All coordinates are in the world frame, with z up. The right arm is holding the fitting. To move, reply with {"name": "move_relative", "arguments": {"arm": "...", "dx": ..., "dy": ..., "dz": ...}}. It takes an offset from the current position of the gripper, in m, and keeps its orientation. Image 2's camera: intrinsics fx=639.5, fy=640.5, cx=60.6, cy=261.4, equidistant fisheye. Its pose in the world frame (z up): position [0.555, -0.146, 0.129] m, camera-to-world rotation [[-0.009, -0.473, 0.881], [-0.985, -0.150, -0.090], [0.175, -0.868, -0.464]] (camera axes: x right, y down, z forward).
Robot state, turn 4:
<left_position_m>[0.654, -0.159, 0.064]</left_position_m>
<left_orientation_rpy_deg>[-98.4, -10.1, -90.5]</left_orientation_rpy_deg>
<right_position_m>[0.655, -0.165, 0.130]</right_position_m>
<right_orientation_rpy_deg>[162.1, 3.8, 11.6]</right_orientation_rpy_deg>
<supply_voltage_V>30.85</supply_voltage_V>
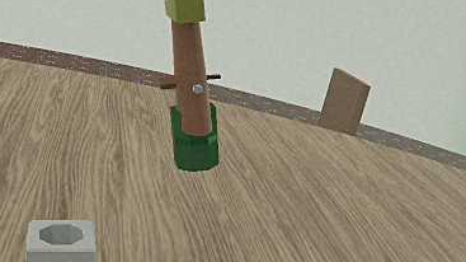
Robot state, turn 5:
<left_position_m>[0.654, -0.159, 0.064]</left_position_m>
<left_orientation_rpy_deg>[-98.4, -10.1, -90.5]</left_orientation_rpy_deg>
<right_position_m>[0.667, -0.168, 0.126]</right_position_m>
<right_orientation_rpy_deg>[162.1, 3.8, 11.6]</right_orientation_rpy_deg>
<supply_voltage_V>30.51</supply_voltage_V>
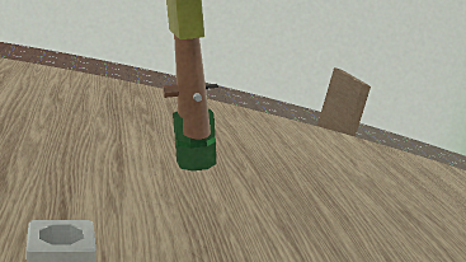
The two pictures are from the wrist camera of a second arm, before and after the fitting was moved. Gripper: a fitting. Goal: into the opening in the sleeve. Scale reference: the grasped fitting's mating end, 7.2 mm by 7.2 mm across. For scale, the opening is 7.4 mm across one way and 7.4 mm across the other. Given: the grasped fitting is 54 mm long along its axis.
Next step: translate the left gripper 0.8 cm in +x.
{"name": "move_relative", "arguments": {"arm": "left", "dx": 0.008, "dy": 0.000, "dz": 0.000}}

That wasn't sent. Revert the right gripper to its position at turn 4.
{"name": "move_relative", "arguments": {"arm": "right", "dx": -0.012, "dy": 0.003, "dz": 0.004}}
